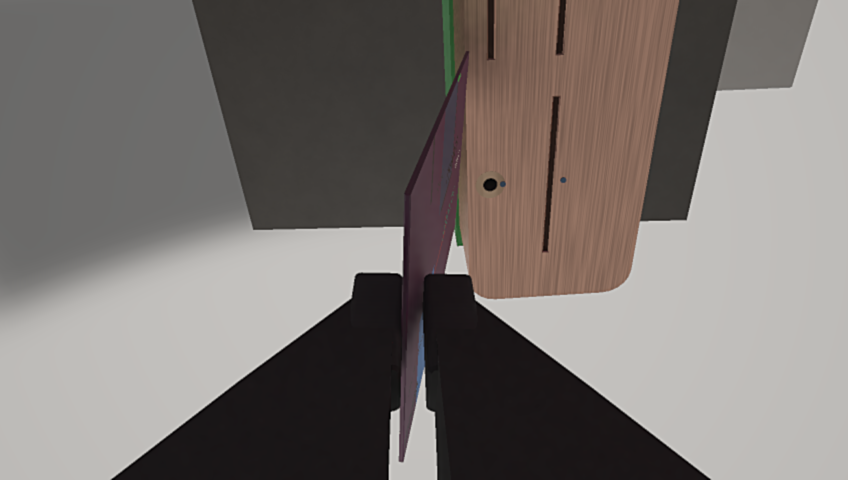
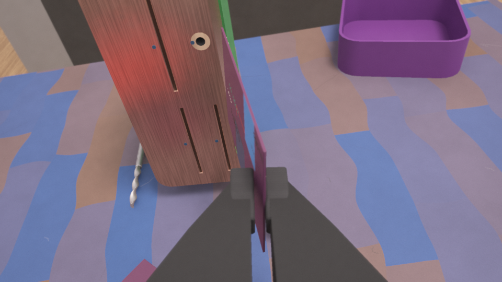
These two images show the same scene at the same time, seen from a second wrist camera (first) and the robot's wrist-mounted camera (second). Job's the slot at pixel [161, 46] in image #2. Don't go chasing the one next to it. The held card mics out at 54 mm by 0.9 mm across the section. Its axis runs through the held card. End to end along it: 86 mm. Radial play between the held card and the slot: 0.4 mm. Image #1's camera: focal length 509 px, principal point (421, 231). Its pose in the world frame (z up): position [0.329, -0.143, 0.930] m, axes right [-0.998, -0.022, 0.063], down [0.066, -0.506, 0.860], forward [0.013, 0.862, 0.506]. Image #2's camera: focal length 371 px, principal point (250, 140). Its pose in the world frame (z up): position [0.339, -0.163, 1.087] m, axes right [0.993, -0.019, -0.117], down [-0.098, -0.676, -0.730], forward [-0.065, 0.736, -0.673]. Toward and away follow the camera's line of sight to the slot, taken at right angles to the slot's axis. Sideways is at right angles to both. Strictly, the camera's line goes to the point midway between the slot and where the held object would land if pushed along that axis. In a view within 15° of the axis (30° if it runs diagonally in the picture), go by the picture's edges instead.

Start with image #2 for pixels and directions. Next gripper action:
Tilt the held card's rear end 10° left and 4° away from the camera, pivoting on its tip. Roll it 6° counterclockwise, as seen from its rear end. Shift the held card 34.0 mm left and 5.1 mm towards the camera. Then push it straight in.

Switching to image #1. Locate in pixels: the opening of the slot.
(550, 180)

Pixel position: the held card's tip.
(460, 146)

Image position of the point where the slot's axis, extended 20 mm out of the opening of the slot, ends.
(567, 209)

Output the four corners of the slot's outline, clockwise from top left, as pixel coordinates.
(553, 99), (559, 98), (548, 250), (543, 250)

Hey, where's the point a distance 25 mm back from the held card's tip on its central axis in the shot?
(450, 182)

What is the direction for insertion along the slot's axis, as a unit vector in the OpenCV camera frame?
[-0.02, -0.51, 0.86]

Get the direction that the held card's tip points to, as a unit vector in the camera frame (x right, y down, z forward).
[0.16, -0.51, 0.85]

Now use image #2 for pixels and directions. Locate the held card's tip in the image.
(225, 77)

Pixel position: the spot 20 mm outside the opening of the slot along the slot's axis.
(155, 67)

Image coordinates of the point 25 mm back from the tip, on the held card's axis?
(234, 105)

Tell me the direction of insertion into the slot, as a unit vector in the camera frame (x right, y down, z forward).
[-0.02, -0.68, 0.74]

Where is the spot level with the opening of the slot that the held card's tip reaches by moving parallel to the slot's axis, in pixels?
(226, 68)

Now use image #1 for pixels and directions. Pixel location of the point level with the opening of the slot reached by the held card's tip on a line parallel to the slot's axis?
(457, 136)
